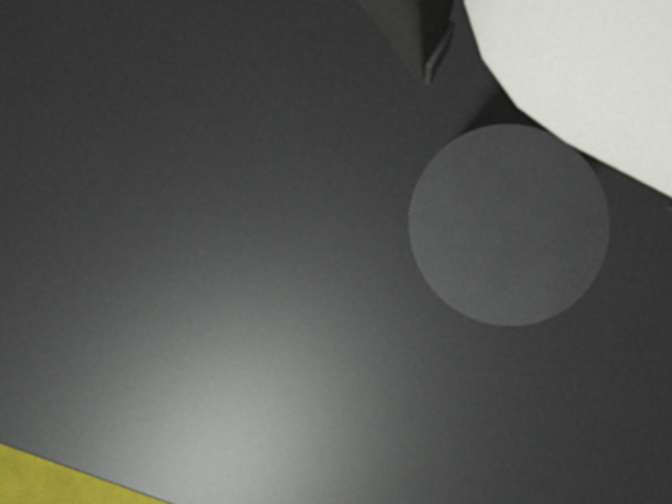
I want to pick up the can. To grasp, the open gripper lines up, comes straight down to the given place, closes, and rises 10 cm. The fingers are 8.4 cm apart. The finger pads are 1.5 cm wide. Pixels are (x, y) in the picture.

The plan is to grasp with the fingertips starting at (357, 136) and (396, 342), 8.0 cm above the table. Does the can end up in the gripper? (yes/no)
no
